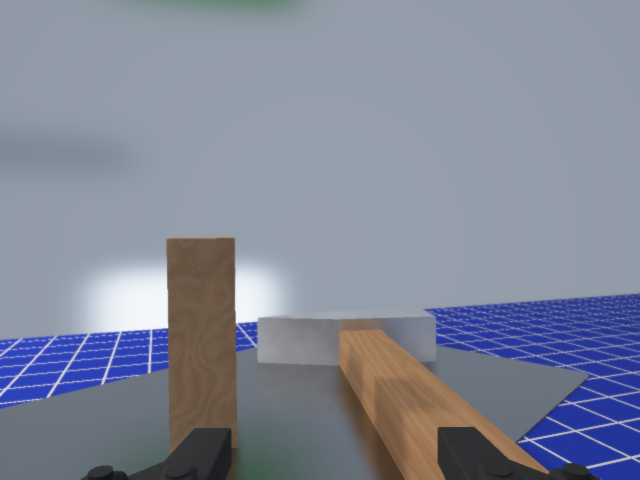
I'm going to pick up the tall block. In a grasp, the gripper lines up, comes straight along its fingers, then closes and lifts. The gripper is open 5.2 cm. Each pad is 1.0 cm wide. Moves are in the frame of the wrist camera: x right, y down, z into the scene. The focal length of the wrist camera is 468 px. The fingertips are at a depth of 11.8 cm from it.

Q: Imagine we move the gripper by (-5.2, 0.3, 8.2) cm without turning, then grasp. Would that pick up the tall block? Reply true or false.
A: false

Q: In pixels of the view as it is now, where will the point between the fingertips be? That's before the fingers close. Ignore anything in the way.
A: (206, 369)

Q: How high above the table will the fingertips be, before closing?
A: 3.4 cm
